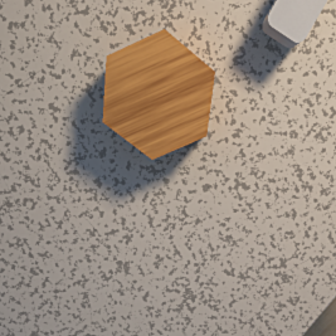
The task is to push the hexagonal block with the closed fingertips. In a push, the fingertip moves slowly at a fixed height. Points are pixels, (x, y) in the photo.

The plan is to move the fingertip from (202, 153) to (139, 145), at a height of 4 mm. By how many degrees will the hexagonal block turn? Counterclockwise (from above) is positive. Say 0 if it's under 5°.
-22
